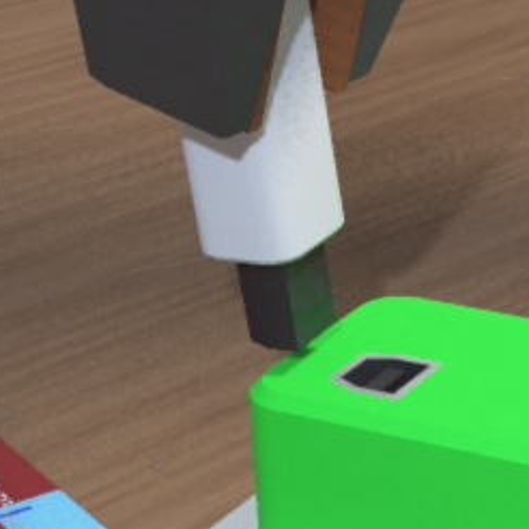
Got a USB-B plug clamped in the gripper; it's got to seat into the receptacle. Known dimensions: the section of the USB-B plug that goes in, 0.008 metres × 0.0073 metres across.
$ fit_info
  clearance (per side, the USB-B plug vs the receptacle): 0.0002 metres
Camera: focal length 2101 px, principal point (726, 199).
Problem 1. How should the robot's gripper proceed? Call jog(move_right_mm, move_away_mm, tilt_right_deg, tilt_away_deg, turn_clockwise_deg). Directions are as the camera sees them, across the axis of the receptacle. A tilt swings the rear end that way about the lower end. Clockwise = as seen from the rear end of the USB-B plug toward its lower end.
jog(10.0, -6.2, 6, 1, 0)
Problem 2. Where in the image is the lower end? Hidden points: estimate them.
(291, 335)
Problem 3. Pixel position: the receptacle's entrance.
(382, 374)
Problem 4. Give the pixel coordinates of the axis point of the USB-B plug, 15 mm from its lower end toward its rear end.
(270, 214)
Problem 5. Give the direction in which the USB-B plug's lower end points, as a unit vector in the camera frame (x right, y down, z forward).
[0.08, 0.92, 0.38]
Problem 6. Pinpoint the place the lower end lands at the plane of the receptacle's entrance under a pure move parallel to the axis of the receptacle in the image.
(292, 356)
